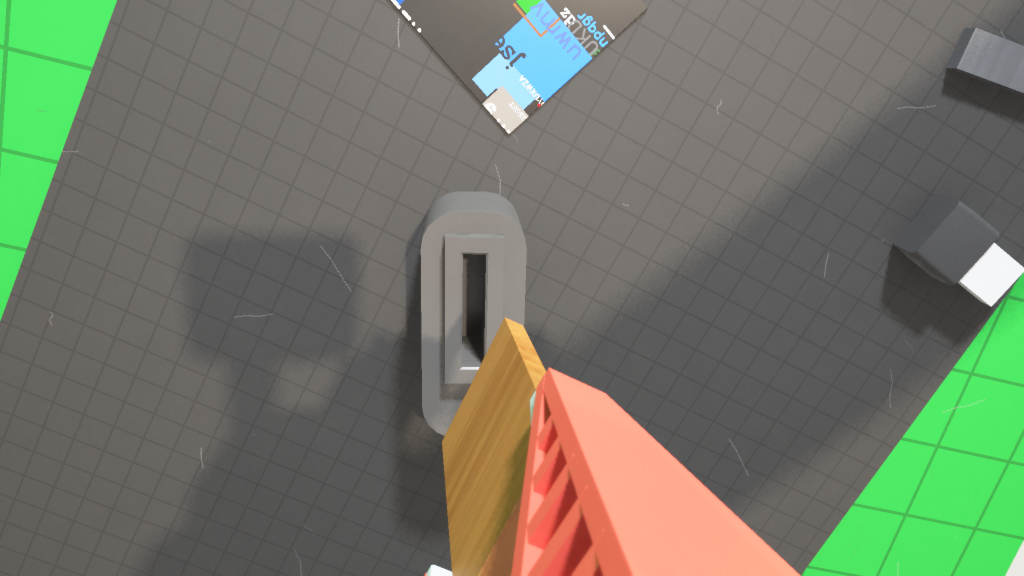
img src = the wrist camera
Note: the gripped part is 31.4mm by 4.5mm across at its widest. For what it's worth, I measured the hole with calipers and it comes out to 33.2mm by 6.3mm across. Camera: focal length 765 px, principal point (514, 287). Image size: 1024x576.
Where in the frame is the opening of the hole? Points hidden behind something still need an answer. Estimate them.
(473, 312)
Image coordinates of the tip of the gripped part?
(481, 383)
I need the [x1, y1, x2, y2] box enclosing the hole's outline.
[461, 254, 486, 367]
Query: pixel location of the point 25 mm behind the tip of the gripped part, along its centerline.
(492, 428)
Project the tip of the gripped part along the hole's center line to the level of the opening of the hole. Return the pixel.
(478, 313)
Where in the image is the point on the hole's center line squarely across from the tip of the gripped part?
(476, 383)
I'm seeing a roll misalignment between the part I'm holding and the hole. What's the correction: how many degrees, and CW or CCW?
25° CCW
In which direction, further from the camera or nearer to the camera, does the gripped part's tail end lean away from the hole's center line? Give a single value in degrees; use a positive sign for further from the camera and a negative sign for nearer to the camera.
-5
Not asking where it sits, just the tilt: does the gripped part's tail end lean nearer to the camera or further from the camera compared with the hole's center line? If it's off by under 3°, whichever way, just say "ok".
nearer
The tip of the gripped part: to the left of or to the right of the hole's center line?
right
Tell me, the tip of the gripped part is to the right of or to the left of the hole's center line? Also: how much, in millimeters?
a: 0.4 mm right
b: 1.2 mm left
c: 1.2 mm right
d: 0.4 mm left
c
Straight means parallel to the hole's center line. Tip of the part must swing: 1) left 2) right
2
